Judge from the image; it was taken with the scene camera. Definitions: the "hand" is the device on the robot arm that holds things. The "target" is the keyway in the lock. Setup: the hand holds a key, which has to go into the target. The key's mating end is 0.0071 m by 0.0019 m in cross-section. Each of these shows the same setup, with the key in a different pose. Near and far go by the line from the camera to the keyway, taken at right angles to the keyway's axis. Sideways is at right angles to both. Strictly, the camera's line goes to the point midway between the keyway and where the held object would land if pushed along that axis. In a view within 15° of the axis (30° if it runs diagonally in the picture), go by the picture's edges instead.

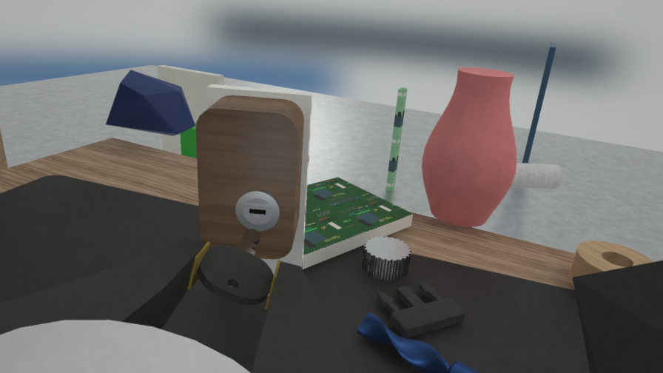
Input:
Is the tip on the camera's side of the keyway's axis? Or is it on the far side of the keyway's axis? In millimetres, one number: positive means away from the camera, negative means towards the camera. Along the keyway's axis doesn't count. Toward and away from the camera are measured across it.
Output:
-1.4
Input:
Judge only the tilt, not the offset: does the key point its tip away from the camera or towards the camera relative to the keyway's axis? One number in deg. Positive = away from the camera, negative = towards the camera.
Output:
0.0
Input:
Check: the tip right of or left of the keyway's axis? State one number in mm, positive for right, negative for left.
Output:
2.0
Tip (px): (254, 231)

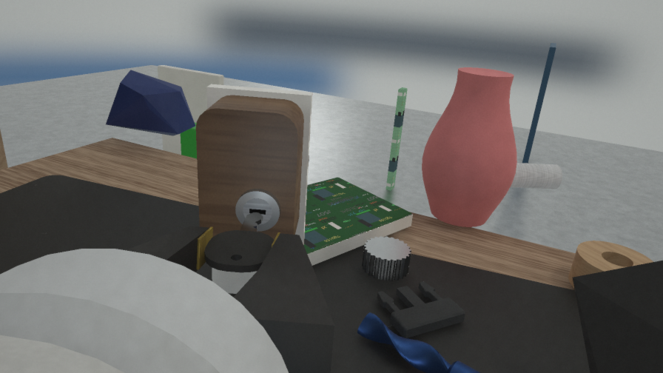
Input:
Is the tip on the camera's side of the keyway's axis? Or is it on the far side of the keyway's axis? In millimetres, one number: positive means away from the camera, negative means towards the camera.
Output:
0.0
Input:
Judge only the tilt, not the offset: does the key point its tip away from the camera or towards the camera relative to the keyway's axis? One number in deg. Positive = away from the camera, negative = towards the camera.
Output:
0.0
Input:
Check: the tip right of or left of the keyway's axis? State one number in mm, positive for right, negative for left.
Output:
0.0
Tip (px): (256, 214)

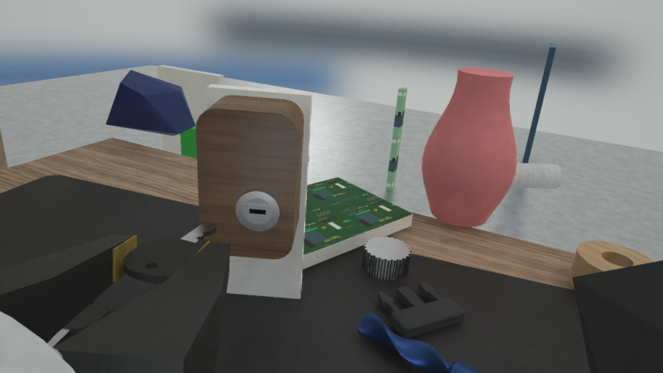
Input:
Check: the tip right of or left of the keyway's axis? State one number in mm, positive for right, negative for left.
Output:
-14.3
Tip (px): (212, 225)

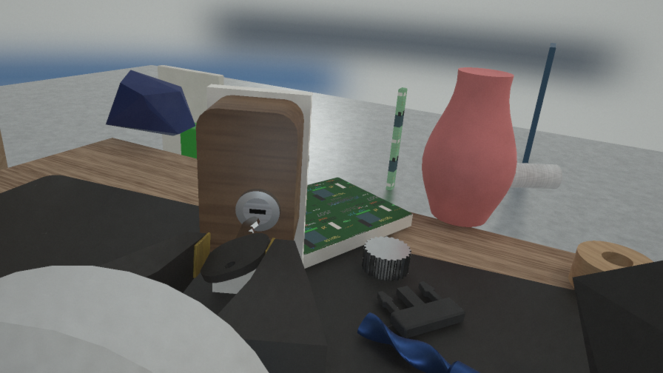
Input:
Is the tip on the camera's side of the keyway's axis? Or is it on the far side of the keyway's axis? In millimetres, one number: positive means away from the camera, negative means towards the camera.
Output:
-1.3
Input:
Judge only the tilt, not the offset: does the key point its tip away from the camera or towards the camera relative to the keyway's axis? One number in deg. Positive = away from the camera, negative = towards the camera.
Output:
0.0
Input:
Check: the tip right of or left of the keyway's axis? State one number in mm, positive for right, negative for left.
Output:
-0.5
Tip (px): (253, 218)

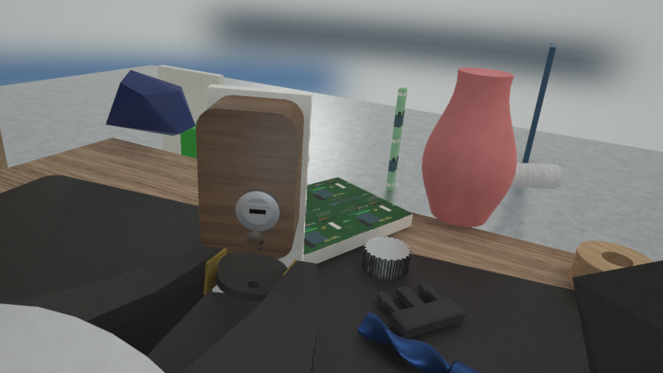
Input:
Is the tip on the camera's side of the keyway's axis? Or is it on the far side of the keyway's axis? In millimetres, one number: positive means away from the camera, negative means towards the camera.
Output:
0.9
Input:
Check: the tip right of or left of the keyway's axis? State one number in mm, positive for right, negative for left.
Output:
2.9
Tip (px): (255, 233)

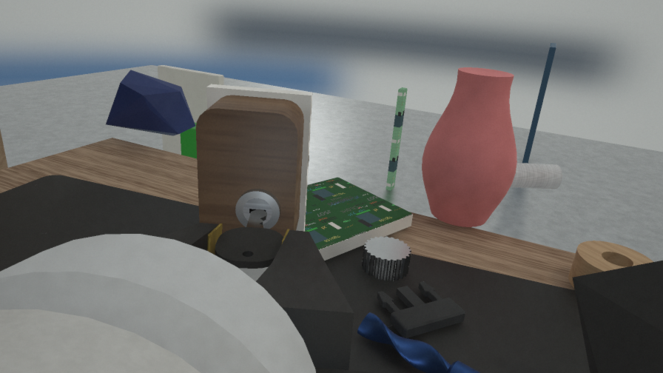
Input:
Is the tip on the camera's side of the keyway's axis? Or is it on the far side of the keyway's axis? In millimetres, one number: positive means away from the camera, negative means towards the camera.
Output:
-1.5
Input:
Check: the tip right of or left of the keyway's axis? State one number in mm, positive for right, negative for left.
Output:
0.9
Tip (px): (259, 211)

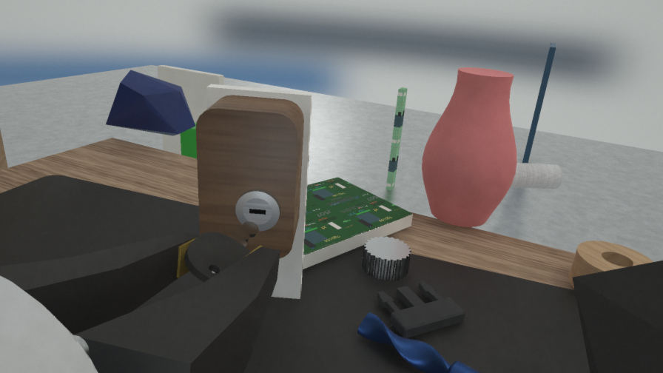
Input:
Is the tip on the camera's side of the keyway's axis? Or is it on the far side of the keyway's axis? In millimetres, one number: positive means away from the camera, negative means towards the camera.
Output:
1.0
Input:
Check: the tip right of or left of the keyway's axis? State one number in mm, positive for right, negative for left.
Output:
0.8
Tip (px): (254, 224)

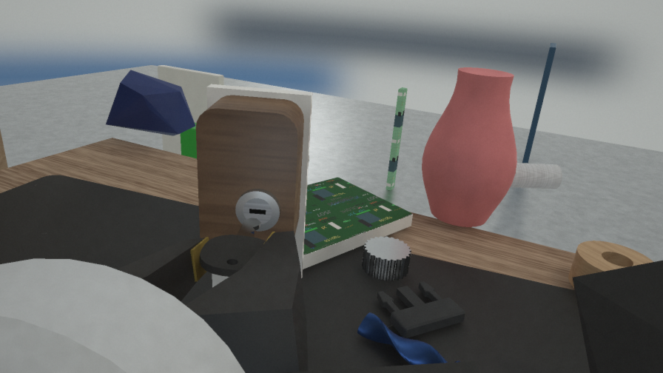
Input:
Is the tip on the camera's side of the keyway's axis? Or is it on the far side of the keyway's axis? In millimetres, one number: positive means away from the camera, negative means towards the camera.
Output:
0.1
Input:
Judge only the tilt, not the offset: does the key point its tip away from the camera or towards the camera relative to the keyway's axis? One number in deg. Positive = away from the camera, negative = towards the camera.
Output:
1.9
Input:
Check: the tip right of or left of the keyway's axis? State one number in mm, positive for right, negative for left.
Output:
0.0
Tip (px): (254, 220)
